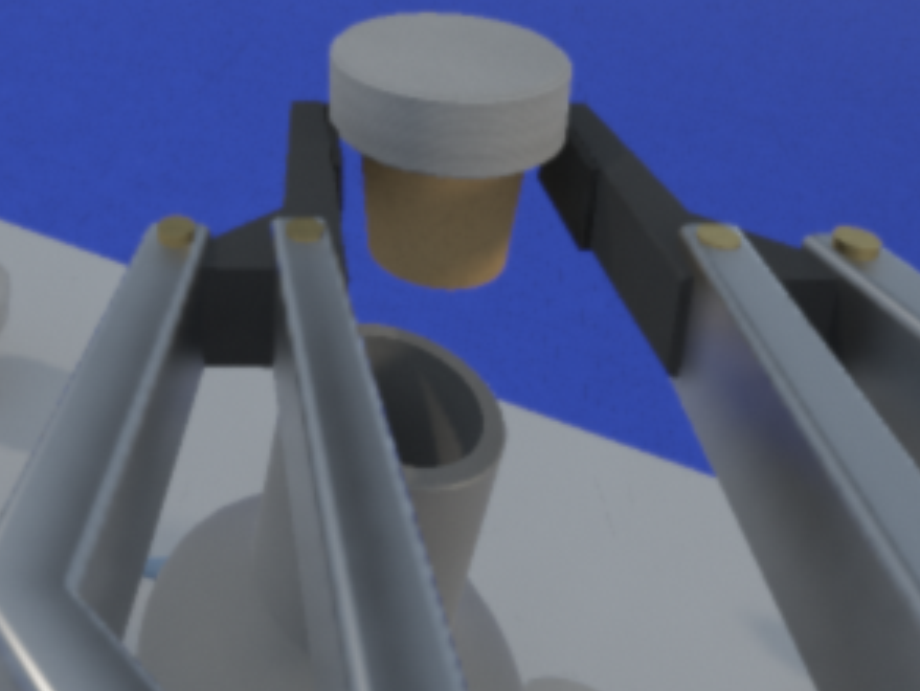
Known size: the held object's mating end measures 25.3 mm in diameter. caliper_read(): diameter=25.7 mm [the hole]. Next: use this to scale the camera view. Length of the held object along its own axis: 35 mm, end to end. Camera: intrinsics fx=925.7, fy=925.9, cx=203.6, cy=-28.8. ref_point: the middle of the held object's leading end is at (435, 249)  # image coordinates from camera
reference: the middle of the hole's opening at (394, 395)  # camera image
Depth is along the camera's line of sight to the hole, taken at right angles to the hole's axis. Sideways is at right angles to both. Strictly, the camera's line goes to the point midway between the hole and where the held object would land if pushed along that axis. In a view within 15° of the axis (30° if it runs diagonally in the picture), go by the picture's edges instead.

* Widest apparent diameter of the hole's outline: 185 px
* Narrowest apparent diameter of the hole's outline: 118 px
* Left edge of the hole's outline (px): (310, 365)
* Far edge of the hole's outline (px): (407, 342)
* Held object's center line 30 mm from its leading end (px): (445, 77)
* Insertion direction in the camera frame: [-0.13, 0.94, 0.31]
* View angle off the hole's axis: 50.5°
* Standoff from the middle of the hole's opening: 12.9 mm
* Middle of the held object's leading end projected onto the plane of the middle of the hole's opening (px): (419, 315)
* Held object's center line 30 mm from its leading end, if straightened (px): (476, 81)
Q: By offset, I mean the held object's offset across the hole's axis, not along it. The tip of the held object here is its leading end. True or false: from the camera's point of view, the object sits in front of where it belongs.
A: False
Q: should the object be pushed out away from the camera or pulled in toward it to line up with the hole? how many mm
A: pulled in toward the camera, 20.8 mm
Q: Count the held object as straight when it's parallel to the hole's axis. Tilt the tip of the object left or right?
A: Left
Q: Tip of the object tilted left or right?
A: Right
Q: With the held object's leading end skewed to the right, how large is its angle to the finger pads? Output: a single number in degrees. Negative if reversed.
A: 0.0
